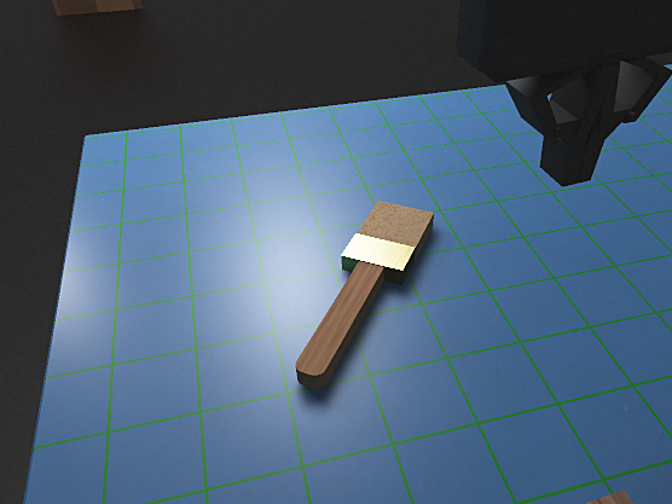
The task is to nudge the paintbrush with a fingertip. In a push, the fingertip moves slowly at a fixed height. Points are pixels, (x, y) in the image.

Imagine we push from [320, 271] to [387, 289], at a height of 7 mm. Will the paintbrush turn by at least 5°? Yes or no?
Yes
